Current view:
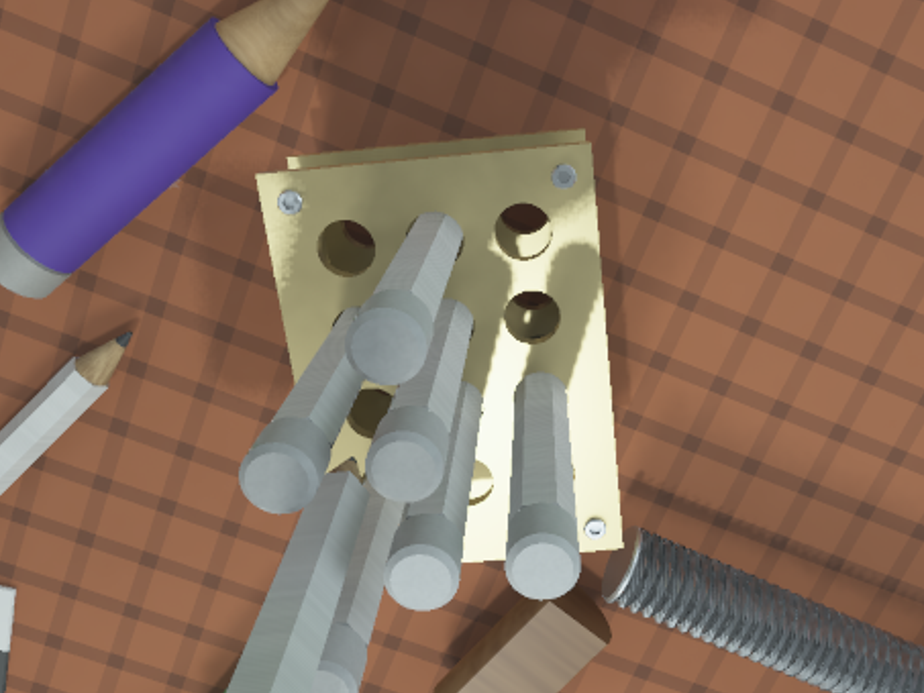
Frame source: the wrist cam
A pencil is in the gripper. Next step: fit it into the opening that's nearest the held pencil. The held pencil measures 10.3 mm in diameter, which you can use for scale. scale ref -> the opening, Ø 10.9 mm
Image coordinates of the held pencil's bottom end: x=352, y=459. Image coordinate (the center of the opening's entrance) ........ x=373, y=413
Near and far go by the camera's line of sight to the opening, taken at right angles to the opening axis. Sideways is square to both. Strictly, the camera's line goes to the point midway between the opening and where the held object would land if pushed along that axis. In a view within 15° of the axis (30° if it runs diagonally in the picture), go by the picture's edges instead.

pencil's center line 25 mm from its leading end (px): x=326, y=531
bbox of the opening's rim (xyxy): [345, 387, 400, 439]
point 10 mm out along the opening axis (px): x=365, y=433
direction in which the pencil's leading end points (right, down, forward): [-0.03, -0.36, 0.93]
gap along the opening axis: 24 mm
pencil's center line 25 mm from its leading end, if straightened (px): x=324, y=526
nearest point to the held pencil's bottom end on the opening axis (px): x=352, y=463

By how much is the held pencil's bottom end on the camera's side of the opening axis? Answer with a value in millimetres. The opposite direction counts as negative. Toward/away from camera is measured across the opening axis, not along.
+1

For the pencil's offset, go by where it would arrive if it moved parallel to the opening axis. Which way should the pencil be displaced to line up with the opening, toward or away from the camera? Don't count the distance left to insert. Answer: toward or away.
away

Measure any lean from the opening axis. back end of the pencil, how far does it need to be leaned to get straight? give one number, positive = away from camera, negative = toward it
-2°

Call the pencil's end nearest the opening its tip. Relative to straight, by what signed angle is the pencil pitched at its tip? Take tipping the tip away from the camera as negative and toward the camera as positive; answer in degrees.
+2°

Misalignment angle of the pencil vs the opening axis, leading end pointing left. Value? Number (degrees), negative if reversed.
+1

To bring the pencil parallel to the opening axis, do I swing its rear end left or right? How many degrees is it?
1° left
